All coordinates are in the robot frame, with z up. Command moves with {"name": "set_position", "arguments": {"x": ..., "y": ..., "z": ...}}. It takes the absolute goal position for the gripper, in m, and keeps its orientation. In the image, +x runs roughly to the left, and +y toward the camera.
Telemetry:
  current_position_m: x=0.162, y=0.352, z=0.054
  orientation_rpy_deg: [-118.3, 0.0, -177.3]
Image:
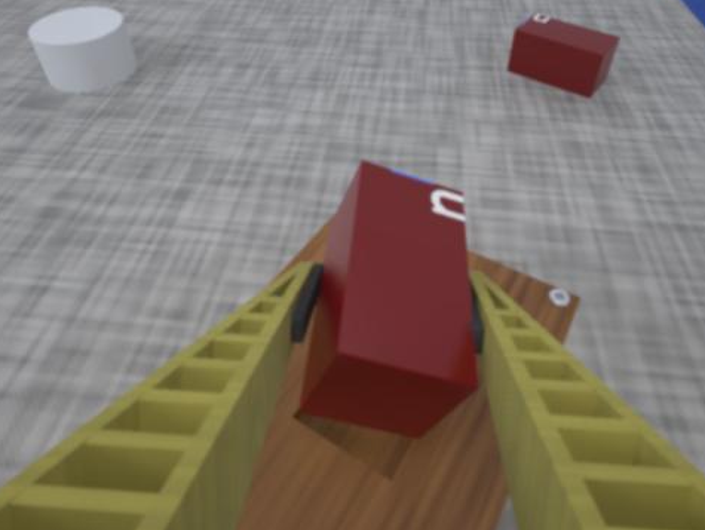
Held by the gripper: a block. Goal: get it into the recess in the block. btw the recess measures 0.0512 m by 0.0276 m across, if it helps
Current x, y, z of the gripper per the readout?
x=0.162, y=0.352, z=0.054

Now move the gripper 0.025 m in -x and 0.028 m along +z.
{"name": "set_position", "arguments": {"x": 0.137, "y": 0.352, "z": 0.082}}

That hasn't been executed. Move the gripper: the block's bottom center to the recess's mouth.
{"name": "set_position", "arguments": {"x": 0.155, "y": 0.352, "z": 0.037}}
